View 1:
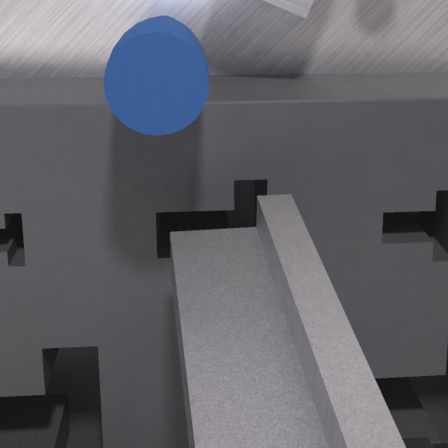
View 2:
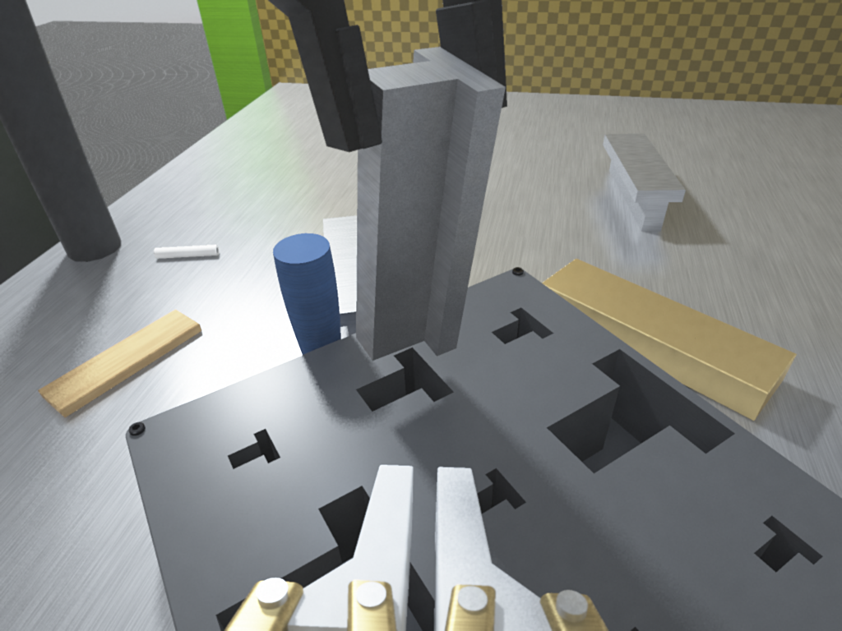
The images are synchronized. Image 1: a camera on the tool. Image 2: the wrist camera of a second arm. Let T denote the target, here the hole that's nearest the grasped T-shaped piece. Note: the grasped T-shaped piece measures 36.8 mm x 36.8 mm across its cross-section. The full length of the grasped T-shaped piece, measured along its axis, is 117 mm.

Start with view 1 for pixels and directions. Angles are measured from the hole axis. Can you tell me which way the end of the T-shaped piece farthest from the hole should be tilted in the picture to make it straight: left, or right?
Left
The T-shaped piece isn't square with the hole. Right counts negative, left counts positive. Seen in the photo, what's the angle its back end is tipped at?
-2.7°
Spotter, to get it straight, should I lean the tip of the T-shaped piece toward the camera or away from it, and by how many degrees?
Away from the camera, 7.7°
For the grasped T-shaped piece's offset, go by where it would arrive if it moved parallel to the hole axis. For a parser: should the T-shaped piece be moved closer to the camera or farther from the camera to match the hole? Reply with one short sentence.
It should be moved farther from the camera.
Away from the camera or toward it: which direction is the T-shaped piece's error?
Toward the camera.
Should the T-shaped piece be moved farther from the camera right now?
Yes
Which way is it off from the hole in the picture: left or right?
Right
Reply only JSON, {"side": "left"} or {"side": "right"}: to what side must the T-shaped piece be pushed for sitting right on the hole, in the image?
{"side": "left"}
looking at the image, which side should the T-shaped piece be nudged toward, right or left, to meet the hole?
left
